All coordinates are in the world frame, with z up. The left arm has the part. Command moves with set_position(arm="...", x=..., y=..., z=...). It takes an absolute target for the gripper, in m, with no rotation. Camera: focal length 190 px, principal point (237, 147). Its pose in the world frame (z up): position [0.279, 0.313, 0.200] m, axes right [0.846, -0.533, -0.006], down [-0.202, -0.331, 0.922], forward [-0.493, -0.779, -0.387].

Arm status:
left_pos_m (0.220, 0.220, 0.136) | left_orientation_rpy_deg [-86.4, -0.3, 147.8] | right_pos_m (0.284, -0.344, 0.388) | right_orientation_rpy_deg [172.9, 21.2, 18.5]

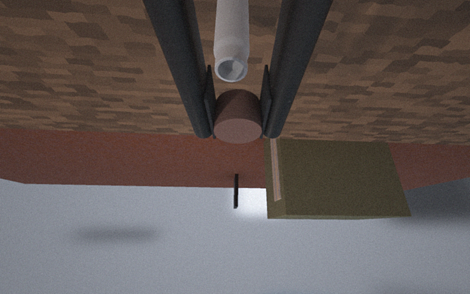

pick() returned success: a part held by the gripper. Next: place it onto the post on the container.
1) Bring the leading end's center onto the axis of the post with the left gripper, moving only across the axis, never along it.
set_position(arm="left", x=0.216, y=0.223, z=0.136)

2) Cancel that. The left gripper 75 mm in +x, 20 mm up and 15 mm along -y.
set_position(arm="left", x=0.295, y=0.205, z=0.156)
